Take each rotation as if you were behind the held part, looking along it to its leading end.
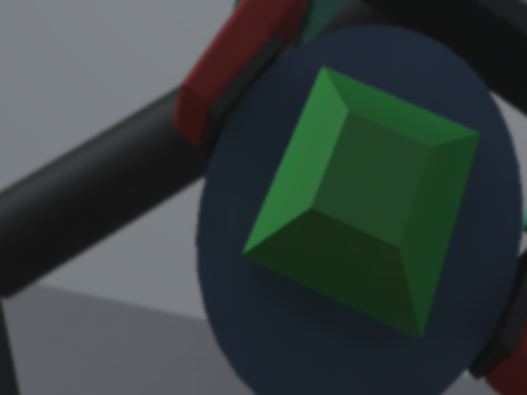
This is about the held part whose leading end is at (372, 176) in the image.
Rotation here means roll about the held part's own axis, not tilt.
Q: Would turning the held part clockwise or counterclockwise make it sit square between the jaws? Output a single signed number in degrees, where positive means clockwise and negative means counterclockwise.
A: -13

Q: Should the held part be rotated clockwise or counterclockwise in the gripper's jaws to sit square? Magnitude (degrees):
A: Counterclockwise, 13°
